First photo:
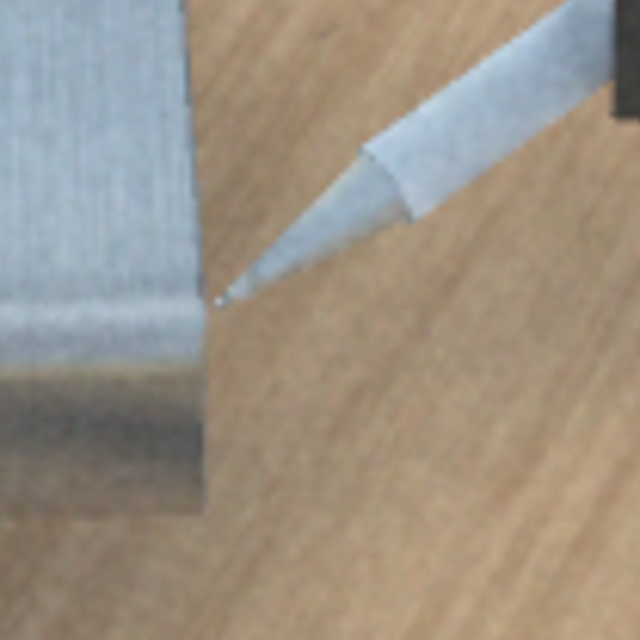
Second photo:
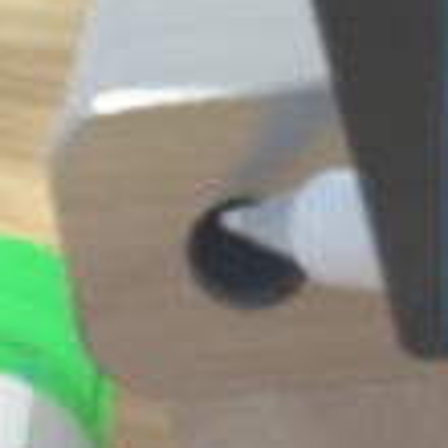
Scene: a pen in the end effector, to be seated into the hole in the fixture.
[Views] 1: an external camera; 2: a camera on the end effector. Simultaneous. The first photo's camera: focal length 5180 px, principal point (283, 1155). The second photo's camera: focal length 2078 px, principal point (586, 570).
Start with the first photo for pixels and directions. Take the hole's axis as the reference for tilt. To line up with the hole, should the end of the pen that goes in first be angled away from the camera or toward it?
away
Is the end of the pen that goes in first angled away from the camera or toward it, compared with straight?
toward
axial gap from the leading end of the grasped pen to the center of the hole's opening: 1.2 mm
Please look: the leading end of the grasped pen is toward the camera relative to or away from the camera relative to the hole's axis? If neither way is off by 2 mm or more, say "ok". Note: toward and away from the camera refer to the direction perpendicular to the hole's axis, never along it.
toward
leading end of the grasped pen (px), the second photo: (225, 219)
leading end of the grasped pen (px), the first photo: (217, 306)
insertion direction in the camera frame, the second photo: [-0.11, -0.54, 0.83]
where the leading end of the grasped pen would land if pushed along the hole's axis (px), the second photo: (226, 212)
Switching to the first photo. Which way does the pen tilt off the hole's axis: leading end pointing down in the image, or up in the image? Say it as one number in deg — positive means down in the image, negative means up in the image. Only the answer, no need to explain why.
32.0
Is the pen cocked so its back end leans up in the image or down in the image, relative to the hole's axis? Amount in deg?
up, 32.0°
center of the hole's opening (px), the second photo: (248, 255)
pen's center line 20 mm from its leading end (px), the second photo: (361, 230)
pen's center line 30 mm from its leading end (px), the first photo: (509, 98)
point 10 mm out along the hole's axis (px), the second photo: (245, 315)
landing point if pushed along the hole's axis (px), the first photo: (202, 307)
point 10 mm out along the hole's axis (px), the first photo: (324, 326)
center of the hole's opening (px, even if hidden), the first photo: (202, 331)
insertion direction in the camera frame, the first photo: [-1.00, 0.04, -0.04]
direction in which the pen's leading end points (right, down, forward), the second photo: [-0.57, -0.17, 0.80]
